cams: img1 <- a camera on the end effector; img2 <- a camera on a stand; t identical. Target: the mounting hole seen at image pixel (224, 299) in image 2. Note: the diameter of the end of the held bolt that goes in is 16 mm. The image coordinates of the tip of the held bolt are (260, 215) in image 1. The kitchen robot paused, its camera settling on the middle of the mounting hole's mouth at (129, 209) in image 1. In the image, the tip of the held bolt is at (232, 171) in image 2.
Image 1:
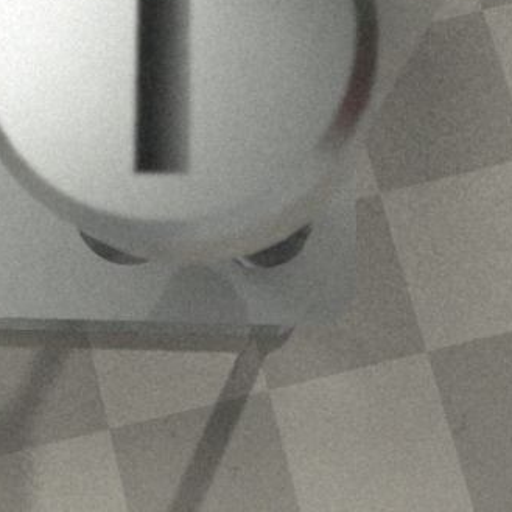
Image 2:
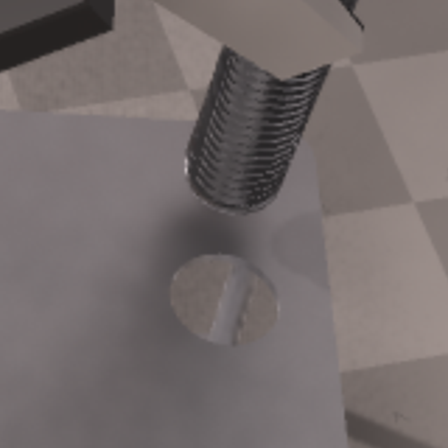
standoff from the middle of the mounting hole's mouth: 7.3 mm

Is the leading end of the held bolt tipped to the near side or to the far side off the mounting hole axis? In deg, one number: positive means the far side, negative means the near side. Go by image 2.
10

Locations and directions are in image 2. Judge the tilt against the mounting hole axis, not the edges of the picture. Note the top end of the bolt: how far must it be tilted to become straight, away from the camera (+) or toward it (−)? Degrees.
10°
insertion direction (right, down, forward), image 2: [-0.07, 0.67, 0.74]
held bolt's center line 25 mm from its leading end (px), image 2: (261, 95)

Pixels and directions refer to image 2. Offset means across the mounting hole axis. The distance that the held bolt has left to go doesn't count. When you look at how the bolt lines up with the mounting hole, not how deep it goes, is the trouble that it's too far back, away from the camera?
Yes

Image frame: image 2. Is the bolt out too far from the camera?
Yes

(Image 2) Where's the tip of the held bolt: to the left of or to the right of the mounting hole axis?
left
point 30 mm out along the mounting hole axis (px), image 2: (259, 181)
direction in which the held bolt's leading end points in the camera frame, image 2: [-0.06, 0.53, 0.85]
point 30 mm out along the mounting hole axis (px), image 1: (130, 179)

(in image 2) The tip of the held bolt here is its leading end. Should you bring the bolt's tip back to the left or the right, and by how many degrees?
The right, 2°
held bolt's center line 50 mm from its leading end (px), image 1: (227, 152)
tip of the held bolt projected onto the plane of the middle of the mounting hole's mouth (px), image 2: (224, 199)
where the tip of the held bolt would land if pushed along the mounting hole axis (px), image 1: (254, 221)

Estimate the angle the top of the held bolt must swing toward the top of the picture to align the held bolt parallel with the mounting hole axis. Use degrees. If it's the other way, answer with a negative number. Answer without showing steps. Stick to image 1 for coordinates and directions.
-1
